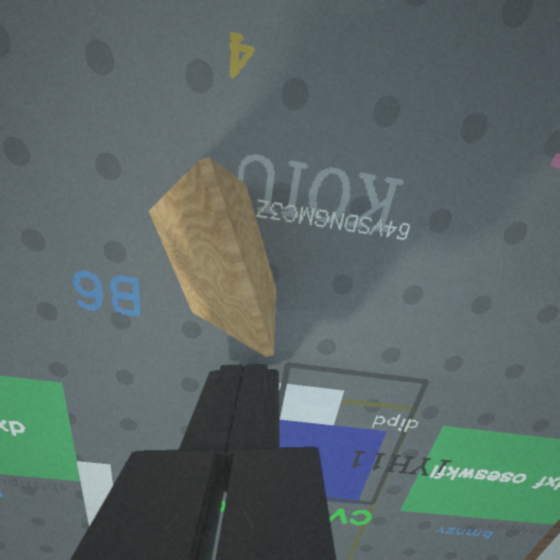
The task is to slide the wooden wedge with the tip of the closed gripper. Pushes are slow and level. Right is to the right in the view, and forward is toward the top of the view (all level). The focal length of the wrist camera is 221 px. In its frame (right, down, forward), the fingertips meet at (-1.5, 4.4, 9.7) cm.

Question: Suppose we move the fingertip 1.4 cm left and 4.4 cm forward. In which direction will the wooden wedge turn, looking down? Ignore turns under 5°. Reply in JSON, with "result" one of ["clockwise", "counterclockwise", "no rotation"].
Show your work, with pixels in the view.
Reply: The push goes from (245, 380) to (203, 286).
In the view, it goes mostly up.
The center of mass is at (220, 256). Projected to the push's height, it's at (224, 253).
The push's line passes left of the center of mass.
Pushing up, left of the center of mass, turns it clockwise.
Answer: {"result": "clockwise"}

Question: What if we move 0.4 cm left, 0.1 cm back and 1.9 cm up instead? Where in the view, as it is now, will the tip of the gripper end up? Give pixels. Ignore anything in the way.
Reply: (225, 423)

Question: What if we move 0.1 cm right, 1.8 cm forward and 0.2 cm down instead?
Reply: (245, 343)
